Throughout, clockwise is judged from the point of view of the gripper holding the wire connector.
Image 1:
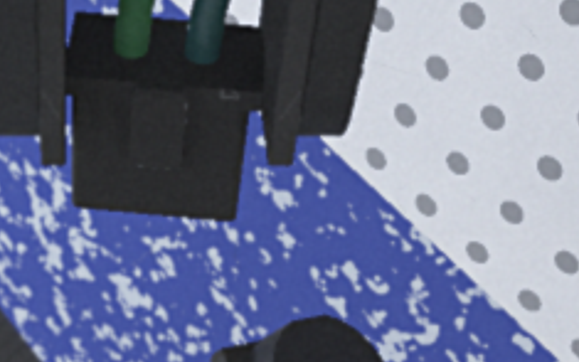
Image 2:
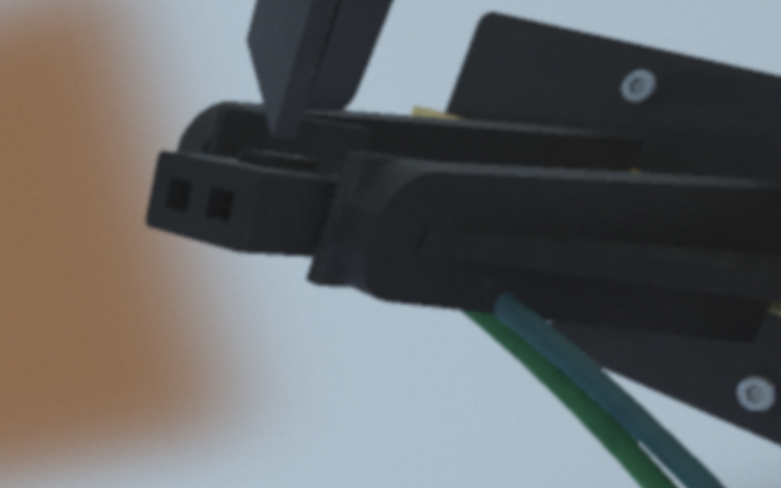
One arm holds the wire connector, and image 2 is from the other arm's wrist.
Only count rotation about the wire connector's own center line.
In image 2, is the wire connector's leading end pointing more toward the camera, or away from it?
Toward
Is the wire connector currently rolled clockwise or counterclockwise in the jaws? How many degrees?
Clockwise, 7 degrees
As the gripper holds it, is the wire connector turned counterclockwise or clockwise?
Clockwise
